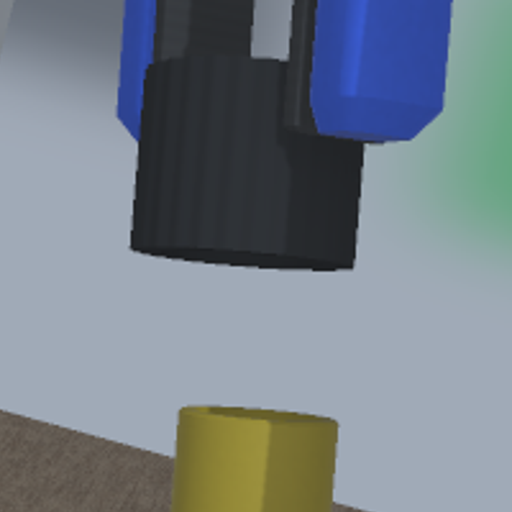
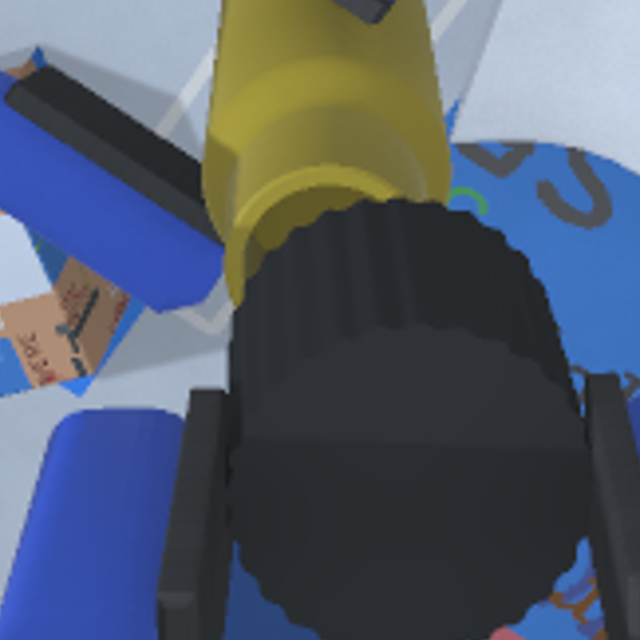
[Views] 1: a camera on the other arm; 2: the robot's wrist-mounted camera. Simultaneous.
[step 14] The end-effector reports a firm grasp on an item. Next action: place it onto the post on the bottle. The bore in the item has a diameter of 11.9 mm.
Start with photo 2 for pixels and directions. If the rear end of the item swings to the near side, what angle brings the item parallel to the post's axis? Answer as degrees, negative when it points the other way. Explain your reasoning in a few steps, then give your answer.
Leading end at (392, 349)
10 mm back along its center line: (406, 457)
If it were straight, that would be at (400, 452)
The difference has a component of 4.6 px to the far side
At about 20.18 px/mm, that's 4.6 / 20.18 = 0.2 mm
Its rear end leans asin(0.2 / 10) = 1° that way, so its leading end points to the near side
So: +1
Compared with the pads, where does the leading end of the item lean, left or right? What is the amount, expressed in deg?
3° left
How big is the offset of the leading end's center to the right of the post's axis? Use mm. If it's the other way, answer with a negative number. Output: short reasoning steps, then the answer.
Leading end at (392, 349), post at (328, 266)
Gap along the axis ≈ 10.9 mm
Pushed straight on, it lands at (384, 255)
Its miss has a component of 56.1 px right
Scale that way ≈ 18.39 px/mm
Offset = 56.1 / 18.39 = 3.1 mm
So: +3.1
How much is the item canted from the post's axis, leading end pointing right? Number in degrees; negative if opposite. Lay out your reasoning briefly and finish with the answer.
Leading end at (392, 349)
10 mm back along its center line: (406, 457)
If it were straight, that would be at (400, 452)
The difference has a component of 6.1 px right
At about 22.16 px/mm, that's 6.1 / 22.16 = 0.3 mm
Its rear end leans asin(0.3 / 10) = 2° that way, so its leading end points left
So: -2
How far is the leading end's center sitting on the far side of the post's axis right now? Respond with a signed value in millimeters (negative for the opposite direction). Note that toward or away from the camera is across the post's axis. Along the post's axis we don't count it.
-0.4
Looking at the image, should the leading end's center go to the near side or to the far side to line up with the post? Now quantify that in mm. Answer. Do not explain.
0.4 mm to the far side
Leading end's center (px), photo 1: (242, 259)
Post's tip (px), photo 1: (258, 414)
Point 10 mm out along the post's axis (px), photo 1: (270, 274)
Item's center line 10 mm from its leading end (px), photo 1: (253, 122)
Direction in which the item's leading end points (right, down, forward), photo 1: [-0.08, 1.00, -0.01]
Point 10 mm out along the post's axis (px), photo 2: (330, 351)
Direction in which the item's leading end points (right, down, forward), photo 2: [-0.06, -0.26, 0.96]
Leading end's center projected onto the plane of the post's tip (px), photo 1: (229, 409)
